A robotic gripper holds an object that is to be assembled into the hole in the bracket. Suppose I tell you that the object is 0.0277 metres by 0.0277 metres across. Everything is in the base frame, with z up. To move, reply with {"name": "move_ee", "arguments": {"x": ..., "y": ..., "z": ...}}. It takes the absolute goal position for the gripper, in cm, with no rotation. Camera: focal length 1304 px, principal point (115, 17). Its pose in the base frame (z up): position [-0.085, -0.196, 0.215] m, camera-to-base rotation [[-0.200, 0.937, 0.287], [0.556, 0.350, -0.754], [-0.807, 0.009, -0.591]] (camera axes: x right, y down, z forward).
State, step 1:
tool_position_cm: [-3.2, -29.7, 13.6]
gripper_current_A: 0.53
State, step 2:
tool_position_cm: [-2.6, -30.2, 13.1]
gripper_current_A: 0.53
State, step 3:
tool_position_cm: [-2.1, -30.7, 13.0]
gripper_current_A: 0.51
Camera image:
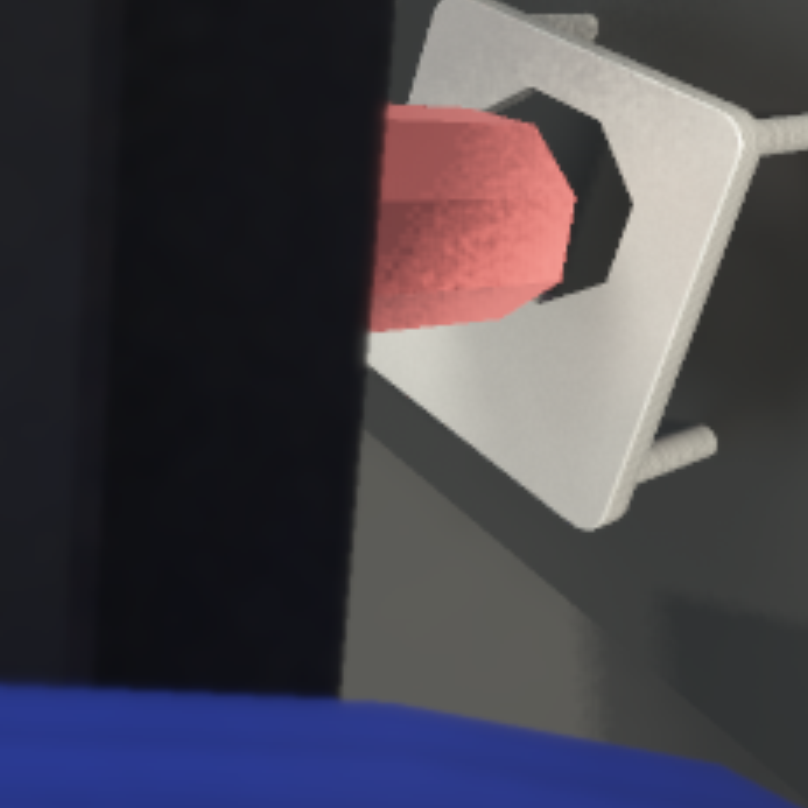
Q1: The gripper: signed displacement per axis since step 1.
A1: [1.1, -1.0, -0.6]

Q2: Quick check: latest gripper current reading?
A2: 0.51 A

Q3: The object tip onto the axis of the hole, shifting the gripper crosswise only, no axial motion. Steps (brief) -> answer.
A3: Now at [-2.1, -30.7, 13.0]
Move by [-0.2, 0.1, 0.0]
x: -2.1 - 0.2 = -2.3
y: -30.7 + 0.1 = -30.6
z: 13.0 + 0.0 = 13.0
So: {"name": "move_ee", "arguments": {"x": -2.3, "y": -30.6, "z": 13.0}}

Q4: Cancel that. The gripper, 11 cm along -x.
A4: {"name": "move_ee", "arguments": {"x": -13.1, "y": -30.7, "z": 13.0}}
